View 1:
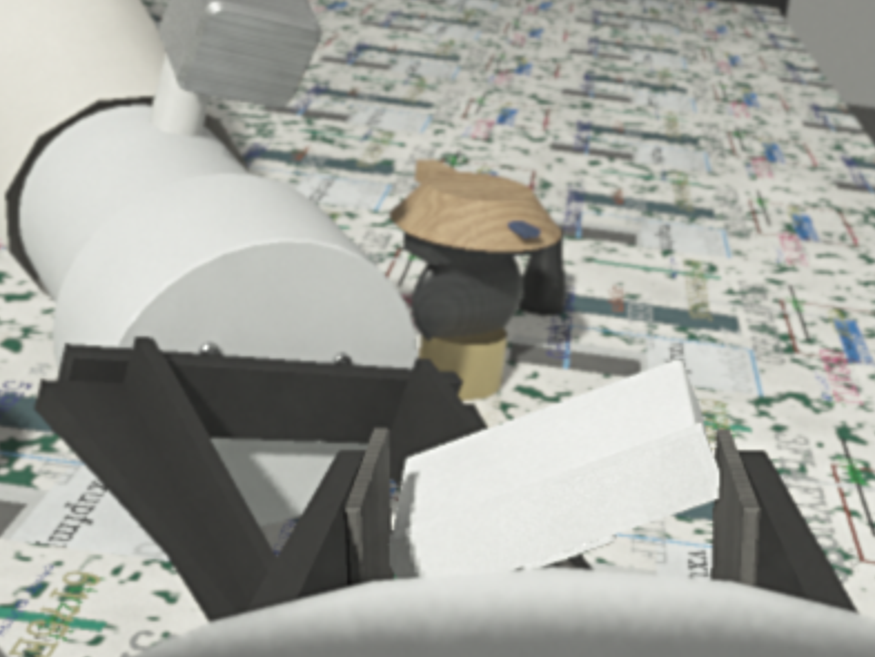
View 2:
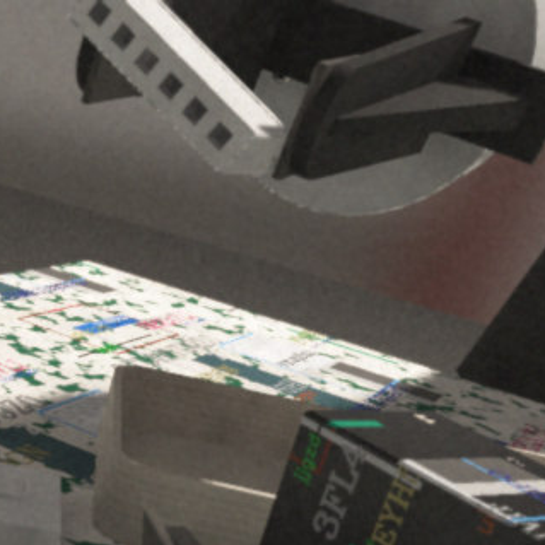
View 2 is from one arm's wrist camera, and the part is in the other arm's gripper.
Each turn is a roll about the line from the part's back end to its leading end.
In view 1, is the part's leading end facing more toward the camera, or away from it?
Away
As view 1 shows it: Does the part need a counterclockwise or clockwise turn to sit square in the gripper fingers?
Clockwise
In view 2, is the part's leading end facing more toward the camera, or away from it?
Toward
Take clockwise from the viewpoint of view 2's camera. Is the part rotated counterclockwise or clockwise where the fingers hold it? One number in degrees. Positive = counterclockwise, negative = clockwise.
-22
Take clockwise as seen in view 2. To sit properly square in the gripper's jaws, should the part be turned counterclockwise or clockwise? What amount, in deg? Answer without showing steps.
Counterclockwise, 22°
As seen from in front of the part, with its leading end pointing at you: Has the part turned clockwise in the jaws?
Yes
